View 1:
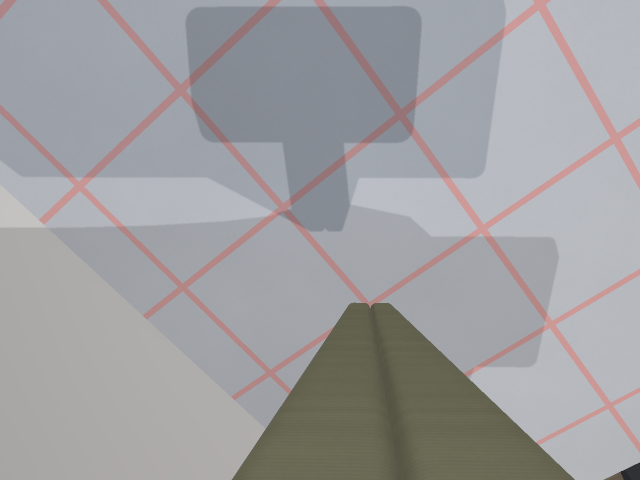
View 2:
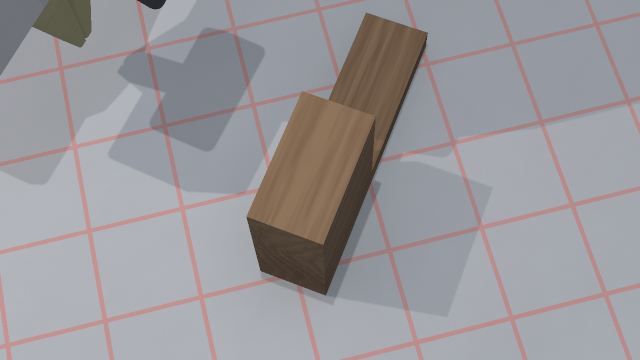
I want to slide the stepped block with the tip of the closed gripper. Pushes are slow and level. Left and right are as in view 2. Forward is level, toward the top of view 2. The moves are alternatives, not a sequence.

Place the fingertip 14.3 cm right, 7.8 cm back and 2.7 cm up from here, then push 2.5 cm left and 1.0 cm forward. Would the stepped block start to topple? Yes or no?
Yes

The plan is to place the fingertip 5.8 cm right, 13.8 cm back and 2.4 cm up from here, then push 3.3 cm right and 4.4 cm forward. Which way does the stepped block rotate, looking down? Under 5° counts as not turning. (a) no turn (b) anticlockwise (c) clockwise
a

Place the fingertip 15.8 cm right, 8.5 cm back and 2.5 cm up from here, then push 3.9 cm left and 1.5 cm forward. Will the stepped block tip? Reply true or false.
true
